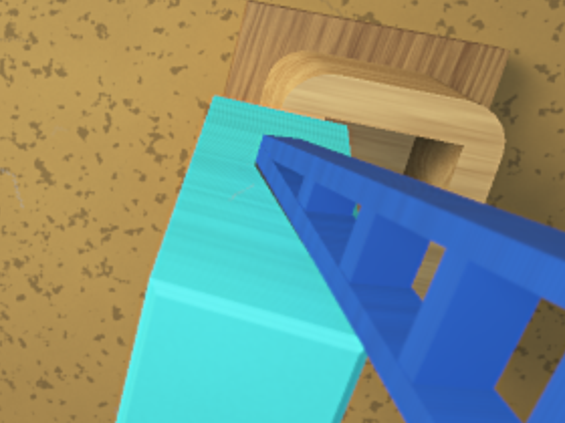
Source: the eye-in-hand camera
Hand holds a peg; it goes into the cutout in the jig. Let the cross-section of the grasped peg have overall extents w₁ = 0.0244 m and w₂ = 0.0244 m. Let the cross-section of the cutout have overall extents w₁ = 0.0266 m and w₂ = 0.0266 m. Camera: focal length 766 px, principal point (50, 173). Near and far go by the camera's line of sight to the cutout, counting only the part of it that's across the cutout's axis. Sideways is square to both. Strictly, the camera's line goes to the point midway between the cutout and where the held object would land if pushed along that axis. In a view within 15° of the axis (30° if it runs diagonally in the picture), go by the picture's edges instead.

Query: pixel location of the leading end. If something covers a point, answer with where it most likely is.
(262, 166)

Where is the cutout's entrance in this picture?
(373, 193)

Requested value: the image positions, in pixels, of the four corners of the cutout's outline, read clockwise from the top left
(325, 117), (463, 145), (420, 267), (289, 238)

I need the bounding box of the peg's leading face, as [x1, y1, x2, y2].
[194, 100, 338, 229]

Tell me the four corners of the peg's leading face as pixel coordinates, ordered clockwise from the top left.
(219, 100), (338, 127), (304, 229), (194, 200)

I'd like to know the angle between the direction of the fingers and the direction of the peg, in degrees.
19

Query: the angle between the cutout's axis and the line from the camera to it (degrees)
21

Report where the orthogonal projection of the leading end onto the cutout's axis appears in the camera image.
(384, 208)

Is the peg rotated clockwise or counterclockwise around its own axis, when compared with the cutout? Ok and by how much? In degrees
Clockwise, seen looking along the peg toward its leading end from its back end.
0°

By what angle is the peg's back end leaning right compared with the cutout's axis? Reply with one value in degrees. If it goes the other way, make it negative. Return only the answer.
-9

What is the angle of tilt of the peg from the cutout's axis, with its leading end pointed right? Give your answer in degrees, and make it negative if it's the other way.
+9

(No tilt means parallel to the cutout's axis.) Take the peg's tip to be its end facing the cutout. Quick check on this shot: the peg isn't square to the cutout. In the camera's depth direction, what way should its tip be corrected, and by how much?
Away from the camera, 3°

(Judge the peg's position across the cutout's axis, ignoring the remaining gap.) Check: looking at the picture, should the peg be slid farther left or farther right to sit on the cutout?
Farther right

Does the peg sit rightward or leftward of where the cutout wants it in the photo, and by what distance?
Leftward, 16.4 mm

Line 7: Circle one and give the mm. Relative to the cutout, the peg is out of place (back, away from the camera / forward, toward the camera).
Forward, toward the camera, 17.8 mm

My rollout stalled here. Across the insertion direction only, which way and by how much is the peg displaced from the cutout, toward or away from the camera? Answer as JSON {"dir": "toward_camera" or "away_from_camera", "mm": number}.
{"dir": "toward_camera", "mm": 17.8}
